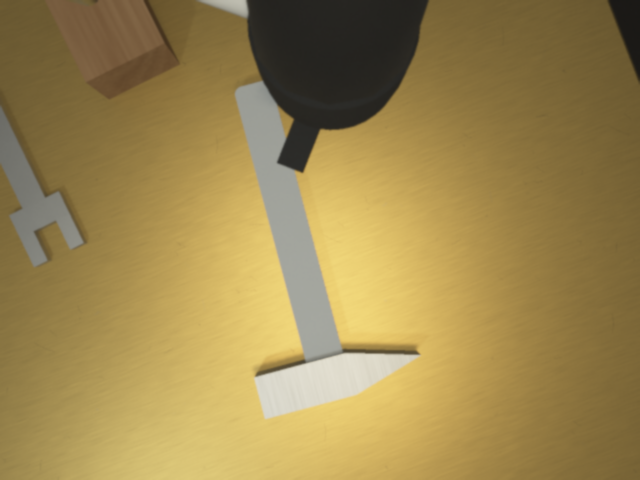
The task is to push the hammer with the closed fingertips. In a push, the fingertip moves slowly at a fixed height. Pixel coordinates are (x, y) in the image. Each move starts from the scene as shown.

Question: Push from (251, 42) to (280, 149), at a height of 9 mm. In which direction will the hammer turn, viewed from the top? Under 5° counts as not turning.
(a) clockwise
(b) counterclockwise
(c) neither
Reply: c

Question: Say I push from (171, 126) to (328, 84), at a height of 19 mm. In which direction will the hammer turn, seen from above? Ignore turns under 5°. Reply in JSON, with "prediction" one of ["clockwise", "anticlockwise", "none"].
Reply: {"prediction": "clockwise"}

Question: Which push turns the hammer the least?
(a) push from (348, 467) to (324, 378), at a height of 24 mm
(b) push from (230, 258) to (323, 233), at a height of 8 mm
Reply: (a)
